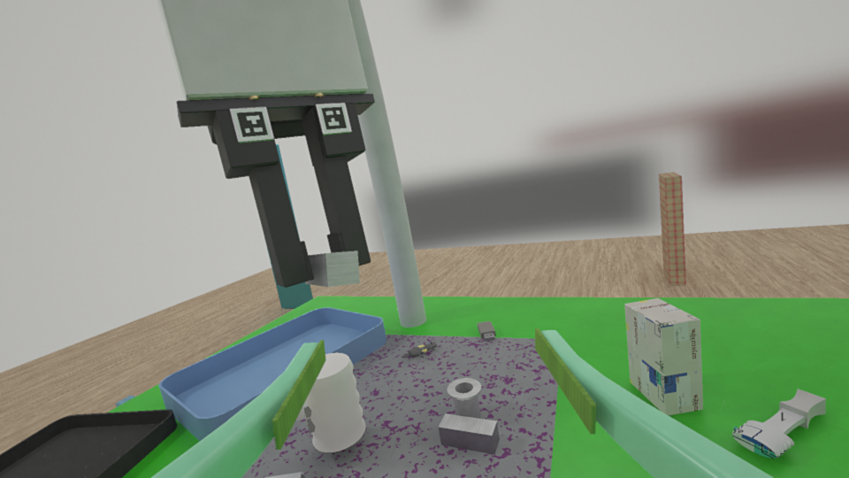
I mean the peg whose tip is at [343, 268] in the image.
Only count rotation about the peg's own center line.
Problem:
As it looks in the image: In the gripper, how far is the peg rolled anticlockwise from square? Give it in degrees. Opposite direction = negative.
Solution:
-11
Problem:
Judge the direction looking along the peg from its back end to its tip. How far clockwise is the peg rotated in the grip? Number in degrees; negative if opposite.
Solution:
-11
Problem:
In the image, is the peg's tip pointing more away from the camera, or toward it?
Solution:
Toward
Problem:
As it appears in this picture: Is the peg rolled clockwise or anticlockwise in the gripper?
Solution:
Clockwise
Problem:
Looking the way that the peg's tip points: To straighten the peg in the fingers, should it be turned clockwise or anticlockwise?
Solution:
Clockwise
